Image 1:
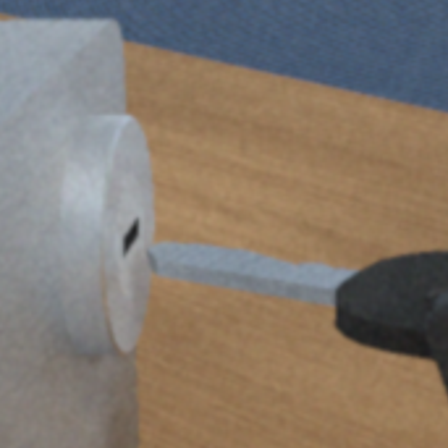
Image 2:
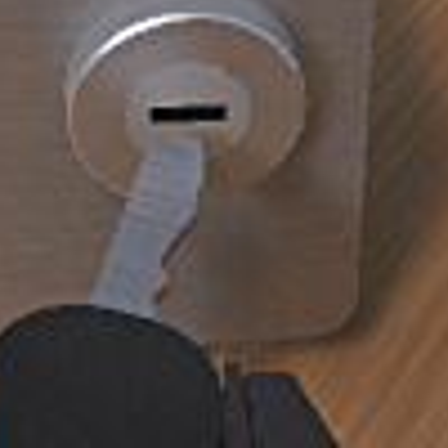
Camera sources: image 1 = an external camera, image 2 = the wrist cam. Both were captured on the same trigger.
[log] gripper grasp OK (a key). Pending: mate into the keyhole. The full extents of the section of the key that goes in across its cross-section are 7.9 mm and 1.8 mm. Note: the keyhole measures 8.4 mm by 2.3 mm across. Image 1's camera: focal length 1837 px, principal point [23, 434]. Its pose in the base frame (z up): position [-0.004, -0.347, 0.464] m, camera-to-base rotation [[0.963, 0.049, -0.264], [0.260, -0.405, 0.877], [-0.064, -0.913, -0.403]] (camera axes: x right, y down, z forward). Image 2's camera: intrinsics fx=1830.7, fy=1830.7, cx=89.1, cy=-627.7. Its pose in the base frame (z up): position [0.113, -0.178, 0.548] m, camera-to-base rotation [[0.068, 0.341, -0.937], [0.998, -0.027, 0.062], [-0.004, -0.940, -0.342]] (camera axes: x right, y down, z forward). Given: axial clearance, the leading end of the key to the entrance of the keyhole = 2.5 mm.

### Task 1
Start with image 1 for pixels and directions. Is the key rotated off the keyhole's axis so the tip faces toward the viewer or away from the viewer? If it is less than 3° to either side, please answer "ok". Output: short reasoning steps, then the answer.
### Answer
If it were straight, the key would be seen about 79° from end-on
It's seen about 59° from end-on
Its back end leans 79 - 59 = 20° toward the viewer, so its tip points away from the viewer
=> away

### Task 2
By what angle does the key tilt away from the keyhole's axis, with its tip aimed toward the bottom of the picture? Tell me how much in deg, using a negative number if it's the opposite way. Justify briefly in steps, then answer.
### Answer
Tip at [153, 253]
30 mm back along its center line: [402, 294]
If it were straight, that would be at [429, 260]
The difference has a component of 33.6 px toward the bottom of the picture
At about 9.64 px/mm, that's 33.6 / 9.64 = 3.5 mm
Its back end leans asin(3.5 / 30) = 7° that way, so its tip points toward the top of the picture
=> -7
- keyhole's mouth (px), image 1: [130, 236]
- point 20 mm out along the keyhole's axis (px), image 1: [312, 240]
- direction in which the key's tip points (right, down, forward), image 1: [-0.80, -0.19, 0.56]
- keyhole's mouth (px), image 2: [187, 114]
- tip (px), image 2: [189, 144]
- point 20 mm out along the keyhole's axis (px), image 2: [211, 258]
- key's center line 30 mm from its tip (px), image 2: [111, 368]
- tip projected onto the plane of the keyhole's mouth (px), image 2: [187, 127]
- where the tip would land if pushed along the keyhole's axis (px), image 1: [131, 253]

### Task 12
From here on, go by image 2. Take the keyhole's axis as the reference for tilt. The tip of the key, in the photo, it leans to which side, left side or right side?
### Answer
right

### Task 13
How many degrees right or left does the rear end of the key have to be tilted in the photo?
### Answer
21° right.
